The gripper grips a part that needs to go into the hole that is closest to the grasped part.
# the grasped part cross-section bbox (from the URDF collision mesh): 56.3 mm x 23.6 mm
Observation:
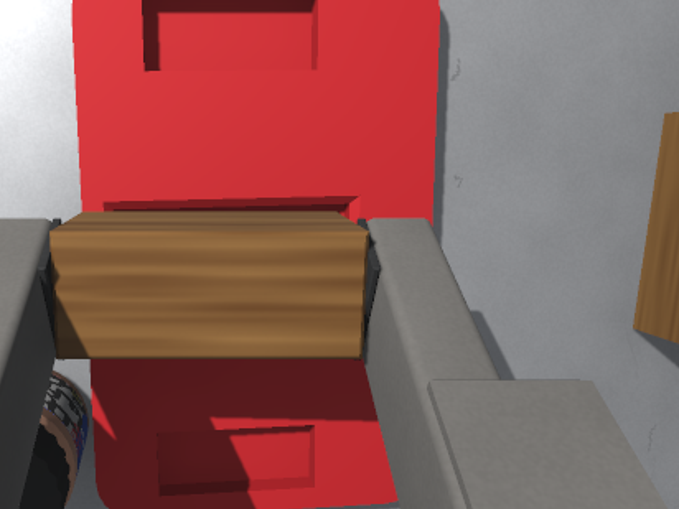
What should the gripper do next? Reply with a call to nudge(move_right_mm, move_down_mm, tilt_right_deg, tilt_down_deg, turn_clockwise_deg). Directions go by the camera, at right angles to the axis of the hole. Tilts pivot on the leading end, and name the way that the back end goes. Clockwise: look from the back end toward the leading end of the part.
nudge(6.7, -0.1, 4, -3, -1)
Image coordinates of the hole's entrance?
(234, 257)
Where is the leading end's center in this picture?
(209, 263)
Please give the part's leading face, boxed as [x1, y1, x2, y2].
[85, 214, 332, 311]
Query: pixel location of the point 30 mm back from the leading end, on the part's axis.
(209, 296)
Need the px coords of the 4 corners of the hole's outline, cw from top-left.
(112, 210), (351, 204), (350, 303), (116, 311)
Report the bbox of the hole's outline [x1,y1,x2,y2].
[112, 204, 351, 311]
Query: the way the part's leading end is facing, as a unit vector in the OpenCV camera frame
[0.00, -0.21, 0.98]
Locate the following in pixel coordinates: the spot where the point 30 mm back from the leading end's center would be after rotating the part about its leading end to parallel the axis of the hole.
(222, 288)
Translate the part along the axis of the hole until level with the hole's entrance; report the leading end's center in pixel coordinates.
(206, 258)
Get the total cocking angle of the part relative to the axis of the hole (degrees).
5.3°
